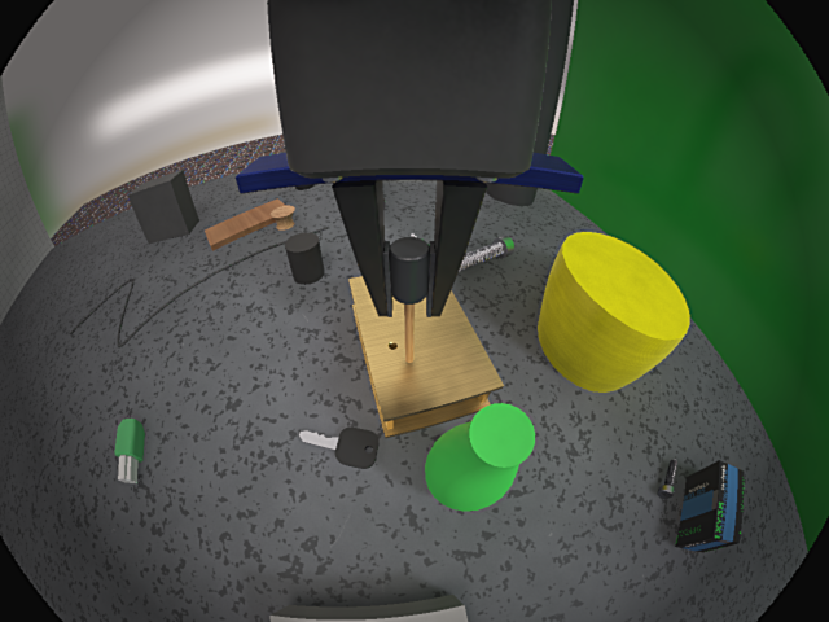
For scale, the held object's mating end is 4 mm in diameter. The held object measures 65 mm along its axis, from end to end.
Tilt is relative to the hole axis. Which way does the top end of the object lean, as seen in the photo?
Left
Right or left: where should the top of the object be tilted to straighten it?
right
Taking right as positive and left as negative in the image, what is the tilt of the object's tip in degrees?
2.4°
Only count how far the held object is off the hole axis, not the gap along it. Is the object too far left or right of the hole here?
right
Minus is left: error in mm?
8.4 mm
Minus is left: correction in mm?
-8.4 mm
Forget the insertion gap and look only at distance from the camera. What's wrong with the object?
Too close to the camera.
